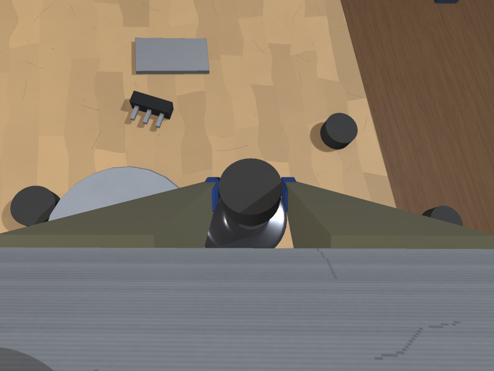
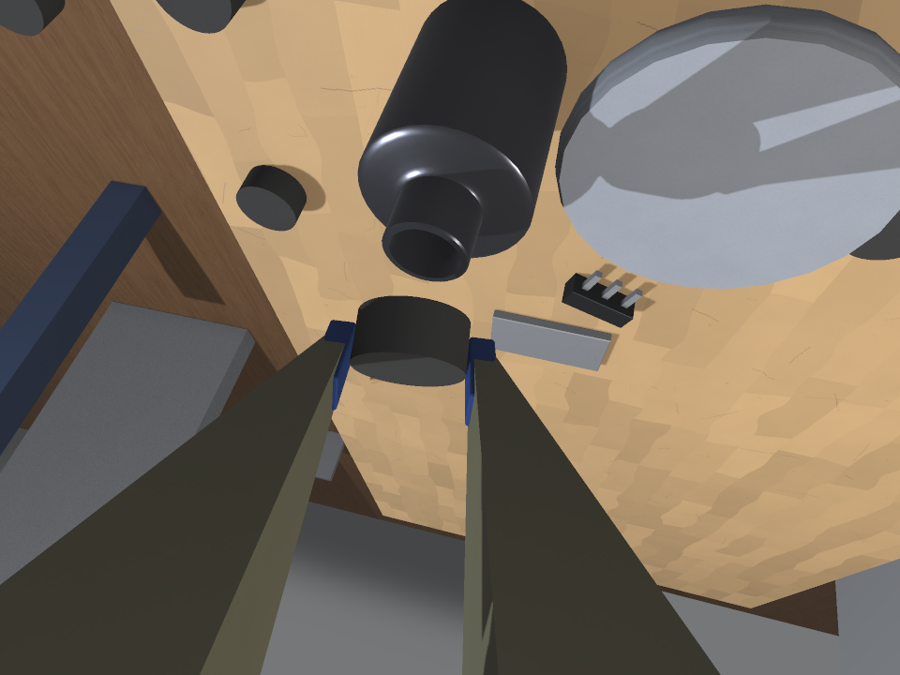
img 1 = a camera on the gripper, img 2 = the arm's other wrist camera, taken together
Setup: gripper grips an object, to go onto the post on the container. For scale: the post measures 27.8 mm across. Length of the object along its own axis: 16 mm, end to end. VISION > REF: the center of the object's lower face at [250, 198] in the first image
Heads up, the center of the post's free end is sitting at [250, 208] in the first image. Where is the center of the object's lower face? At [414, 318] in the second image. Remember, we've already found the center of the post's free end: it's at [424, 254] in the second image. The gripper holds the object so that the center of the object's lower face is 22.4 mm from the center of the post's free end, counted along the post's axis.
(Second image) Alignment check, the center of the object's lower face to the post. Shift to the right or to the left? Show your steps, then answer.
Leading end at [414, 318], post at [424, 254]
Gap along the axis ≈ 22.4 mm
Pushed straight on, it lands at [435, 258]
Its miss has a component of 11.0 px to the right
Scale that way ≈ 3.27 px/mm
Offset = 11.0 / 3.27 = 3.4 mm
Answer: Left
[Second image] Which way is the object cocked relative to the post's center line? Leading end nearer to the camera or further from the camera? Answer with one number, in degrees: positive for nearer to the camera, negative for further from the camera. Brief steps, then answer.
If it were straight, the object would be seen about 60° from end-on
It's seen about 69° from end-on
Its back end leans 69 - 60 = 9° further from the camera, so its leading end points nearer to the camera
Answer: 9
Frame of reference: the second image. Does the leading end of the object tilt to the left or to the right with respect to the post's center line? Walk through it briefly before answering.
Leading end at [414, 318]
10 mm back along its center line: [410, 351]
If it were straight, that would be at [404, 347]
The difference has a component of 6.5 px to the right
At about 3.56 px/mm, that's 6.5 / 3.56 = 1.8 mm
Its back end leans asin(1.8 / 10) = 10° that way, so its leading end points to the left
Answer: Left
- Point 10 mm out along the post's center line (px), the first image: [253, 204]
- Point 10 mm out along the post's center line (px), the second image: [415, 280]
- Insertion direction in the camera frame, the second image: [0.25, -0.83, 0.49]
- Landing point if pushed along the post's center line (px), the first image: [245, 207]
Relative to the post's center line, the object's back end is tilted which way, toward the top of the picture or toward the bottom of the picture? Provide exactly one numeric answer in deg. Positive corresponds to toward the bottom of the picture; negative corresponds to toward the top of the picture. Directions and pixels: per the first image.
-10
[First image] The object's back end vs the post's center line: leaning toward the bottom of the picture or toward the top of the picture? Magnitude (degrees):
10° up
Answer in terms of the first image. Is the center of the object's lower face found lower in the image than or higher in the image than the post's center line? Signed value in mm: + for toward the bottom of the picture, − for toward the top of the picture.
-0.3
